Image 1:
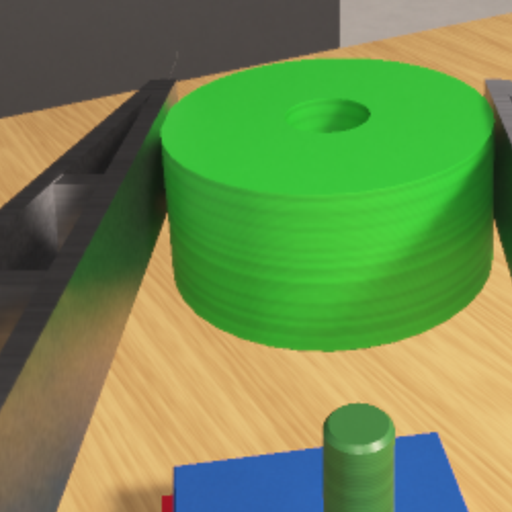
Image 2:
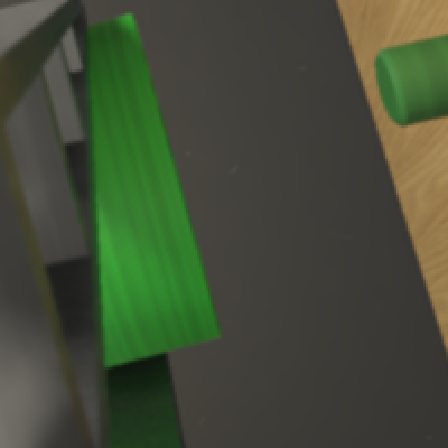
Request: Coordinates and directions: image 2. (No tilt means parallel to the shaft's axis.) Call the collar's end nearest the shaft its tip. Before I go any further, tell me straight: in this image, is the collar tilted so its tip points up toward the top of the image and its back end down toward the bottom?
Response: Yes

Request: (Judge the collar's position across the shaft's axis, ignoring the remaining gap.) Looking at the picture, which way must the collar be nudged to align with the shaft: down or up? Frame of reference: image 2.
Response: Up

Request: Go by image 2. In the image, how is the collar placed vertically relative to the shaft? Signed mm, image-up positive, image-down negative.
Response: -3.9 mm

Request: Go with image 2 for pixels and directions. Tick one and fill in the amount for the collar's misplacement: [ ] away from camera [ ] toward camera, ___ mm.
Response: Toward camera, 0.9 mm

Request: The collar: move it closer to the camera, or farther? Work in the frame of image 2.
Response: Farther

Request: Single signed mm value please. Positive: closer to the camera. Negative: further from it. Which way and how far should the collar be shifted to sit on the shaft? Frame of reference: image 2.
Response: -0.9
